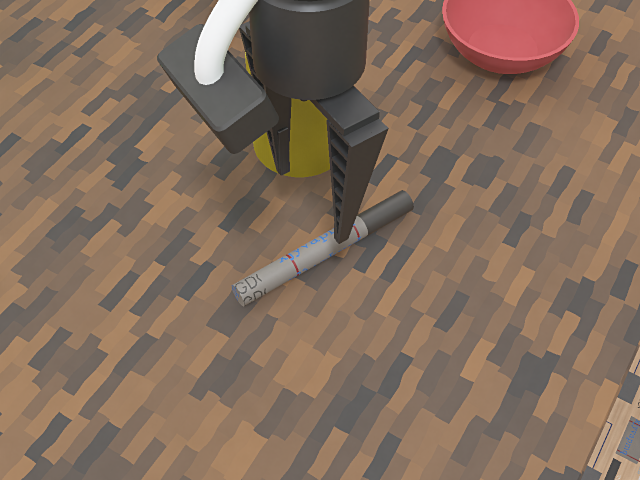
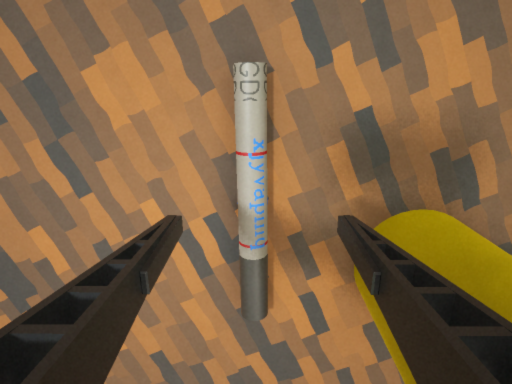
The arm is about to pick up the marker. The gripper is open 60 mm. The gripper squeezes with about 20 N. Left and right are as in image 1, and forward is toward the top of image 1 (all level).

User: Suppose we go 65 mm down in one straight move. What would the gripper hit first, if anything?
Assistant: The table
